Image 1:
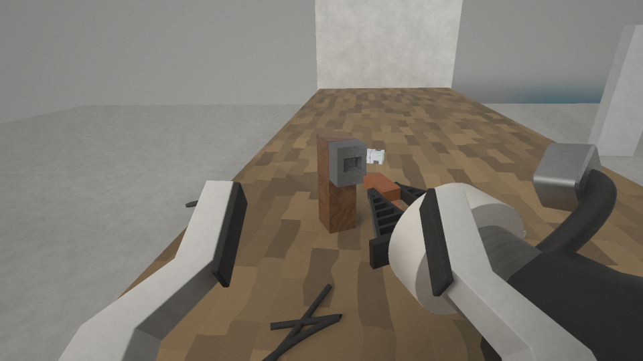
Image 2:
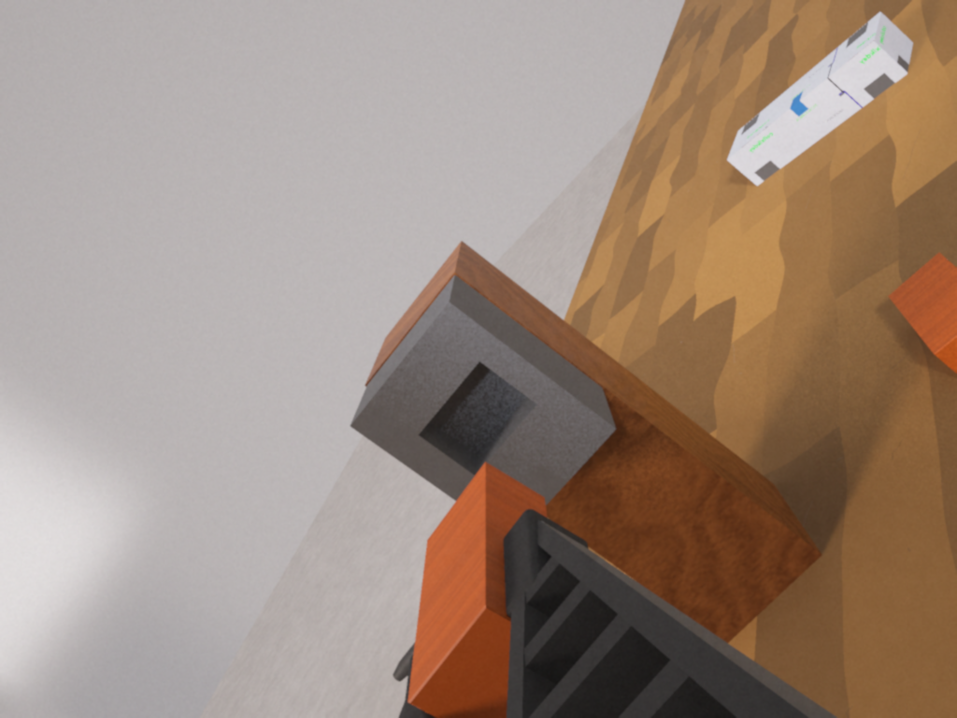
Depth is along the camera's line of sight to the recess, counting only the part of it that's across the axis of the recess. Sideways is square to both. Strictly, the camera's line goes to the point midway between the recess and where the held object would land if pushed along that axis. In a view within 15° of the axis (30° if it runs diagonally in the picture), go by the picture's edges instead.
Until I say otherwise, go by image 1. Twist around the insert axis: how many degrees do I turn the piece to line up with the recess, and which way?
4.5°, clockwise
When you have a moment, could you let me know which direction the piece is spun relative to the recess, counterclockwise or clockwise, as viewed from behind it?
Counterclockwise
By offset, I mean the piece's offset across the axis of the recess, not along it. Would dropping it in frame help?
No
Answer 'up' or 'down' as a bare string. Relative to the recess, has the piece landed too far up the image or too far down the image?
down
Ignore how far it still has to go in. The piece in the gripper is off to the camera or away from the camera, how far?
Away from the camera, 2 mm.
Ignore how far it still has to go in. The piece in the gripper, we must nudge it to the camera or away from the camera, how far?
To the camera, 2 mm.
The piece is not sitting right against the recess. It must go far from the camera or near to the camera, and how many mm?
Near to the camera, by 2 mm.
